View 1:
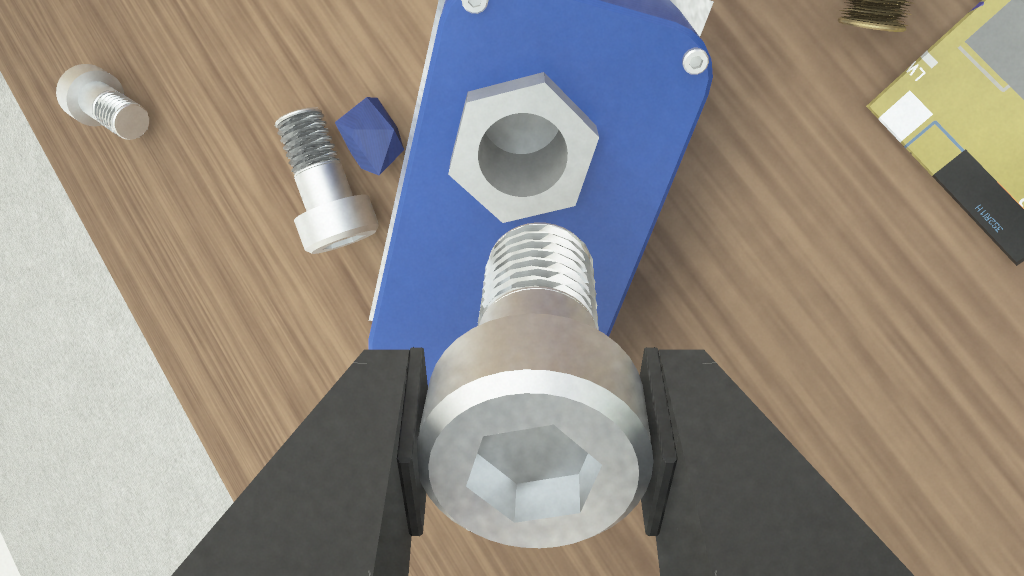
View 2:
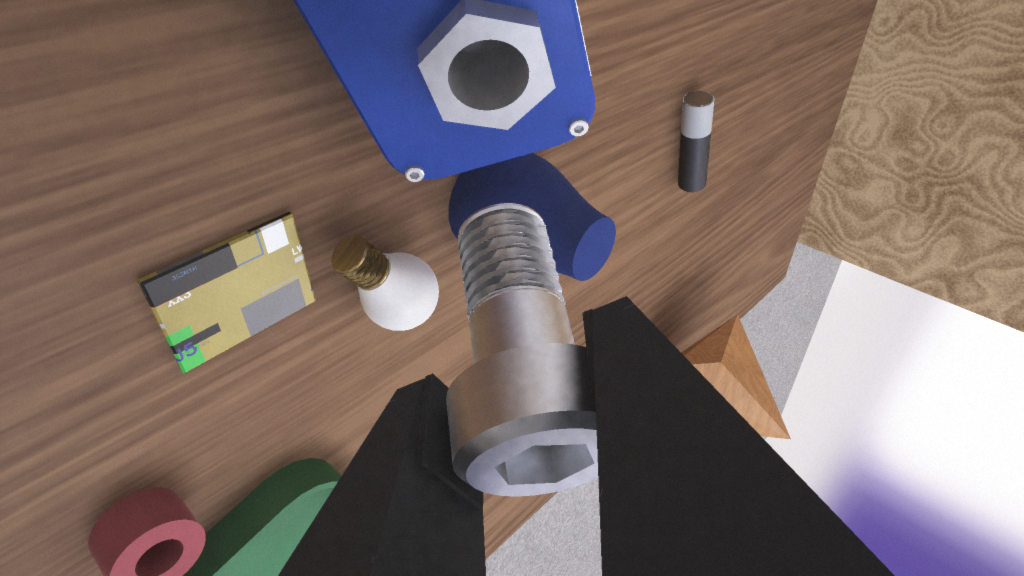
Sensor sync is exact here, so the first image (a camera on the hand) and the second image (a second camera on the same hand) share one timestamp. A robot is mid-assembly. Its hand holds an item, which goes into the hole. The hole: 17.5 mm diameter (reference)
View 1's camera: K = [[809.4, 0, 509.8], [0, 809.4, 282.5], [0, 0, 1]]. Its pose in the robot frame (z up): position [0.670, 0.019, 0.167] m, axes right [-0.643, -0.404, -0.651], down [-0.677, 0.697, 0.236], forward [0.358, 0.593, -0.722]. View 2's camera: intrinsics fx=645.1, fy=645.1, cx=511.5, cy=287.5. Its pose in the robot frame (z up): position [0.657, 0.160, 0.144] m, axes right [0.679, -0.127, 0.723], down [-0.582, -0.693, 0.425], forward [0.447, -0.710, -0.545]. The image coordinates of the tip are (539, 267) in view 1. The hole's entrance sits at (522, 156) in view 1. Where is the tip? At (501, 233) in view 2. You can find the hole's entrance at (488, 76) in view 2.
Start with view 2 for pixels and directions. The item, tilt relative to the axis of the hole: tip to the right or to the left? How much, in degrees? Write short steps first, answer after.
Tip at (501, 233)
30 mm back along its center line: (529, 382)
If it were straight, that would be at (520, 384)
The difference has a component of 9.6 px to the right
At about 6.8 px/mm, that's 9.6 / 6.8 = 1.4 mm
Its tail end leans asin(1.4 / 30) = 3° that way, so its tip points to the left
Answer: left, 3 degrees
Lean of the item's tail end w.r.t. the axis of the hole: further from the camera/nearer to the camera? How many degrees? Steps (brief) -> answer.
Tip at (501, 233)
30 mm back along its center line: (529, 382)
If it were straight, that would be at (520, 384)
The difference has a component of 1.0 px nearer to the camera
At about 3.26 px/mm, that's 1.0 / 3.26 = 0.3 mm
Its tail end leans asin(0.3 / 30) = 1° that way, so its tip points further from the camera
Answer: nearer, 1 degree
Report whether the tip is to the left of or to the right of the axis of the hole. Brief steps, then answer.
Tip at (501, 233), hole at (488, 76)
Gap along the axis ≈ 43.5 mm
Pushed straight in, it lands at (482, 83)
Its miss has a component of 6.9 px to the left
Scale that way ≈ 4.66 px/mm
Offset = 6.9 / 4.66 = 1.5 mm
Answer: left
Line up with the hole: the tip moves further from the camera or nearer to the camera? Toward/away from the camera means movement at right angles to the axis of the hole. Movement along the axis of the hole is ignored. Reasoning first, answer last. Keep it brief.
View 2: tip at (501, 233), hole at (488, 76)
View 1: tip at (539, 267), hole at (522, 156)
Let g be the gap along the axis, d the offset away from view 2's camera, and s the offset to the right in view 2
s ≈ -1.5 mm
In view 2 it looks 26.0 mm out along the axis: 0.57 g + 0.82 d + 0.01 s = 26.0
In view 1 it looks 16.4 mm out along the axis: 0.39 g - 0.81 d - 0.44 s = 16.4
Solving: g = 43.5 mm, d = 1.5 mm
Answer: nearer
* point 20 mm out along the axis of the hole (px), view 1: (524, 201)
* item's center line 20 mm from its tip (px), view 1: (537, 346)
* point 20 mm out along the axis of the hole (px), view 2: (497, 138)
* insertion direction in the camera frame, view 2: [-0.10, -0.79, 0.60]
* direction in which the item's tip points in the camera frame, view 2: [-0.15, -0.78, 0.61]
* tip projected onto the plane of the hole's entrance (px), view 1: (532, 153)
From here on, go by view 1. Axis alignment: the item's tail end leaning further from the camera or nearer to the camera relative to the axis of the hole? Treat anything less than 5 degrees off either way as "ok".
ok
